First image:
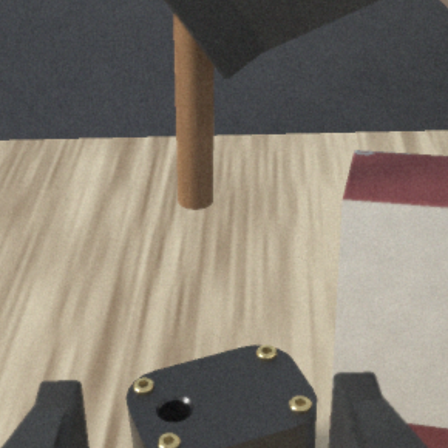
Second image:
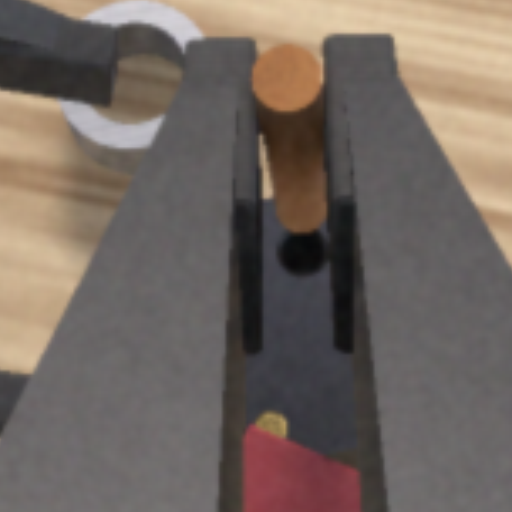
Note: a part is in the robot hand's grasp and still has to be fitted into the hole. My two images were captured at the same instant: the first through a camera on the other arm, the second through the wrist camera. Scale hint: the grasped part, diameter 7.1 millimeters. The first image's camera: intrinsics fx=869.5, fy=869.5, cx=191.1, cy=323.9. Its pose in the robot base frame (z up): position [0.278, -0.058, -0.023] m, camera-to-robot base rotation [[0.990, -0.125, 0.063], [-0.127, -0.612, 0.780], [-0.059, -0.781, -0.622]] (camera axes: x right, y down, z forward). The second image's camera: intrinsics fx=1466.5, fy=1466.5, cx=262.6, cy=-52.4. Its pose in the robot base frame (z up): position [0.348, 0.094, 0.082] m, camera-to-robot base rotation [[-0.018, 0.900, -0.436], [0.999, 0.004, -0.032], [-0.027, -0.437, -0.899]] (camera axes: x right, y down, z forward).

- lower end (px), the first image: (195, 200)
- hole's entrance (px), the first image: (174, 409)
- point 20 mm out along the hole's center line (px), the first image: (168, 345)
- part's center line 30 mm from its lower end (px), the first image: (194, 55)
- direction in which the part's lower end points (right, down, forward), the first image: [0.01, 0.77, 0.64]
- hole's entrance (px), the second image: (302, 251)
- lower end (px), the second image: (301, 206)
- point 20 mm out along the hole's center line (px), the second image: (302, 219)
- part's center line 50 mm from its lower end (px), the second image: (289, 95)
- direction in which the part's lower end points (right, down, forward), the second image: [0.05, 0.39, 0.92]
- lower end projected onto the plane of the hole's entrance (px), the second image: (302, 299)
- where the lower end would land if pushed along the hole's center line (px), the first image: (208, 404)
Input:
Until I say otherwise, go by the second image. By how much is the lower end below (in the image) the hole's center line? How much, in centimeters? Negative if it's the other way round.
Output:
0.82
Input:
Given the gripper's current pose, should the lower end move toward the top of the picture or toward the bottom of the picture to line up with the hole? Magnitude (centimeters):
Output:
up, 0.82 cm
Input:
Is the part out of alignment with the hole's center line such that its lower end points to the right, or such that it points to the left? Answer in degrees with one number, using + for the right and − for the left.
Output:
1
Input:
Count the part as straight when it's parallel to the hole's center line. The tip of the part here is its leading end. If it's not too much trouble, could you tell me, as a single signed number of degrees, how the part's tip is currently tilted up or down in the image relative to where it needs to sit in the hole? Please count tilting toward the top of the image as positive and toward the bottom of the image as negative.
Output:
+3°
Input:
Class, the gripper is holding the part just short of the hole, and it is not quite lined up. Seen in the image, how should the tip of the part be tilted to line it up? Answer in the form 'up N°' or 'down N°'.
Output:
down 3°
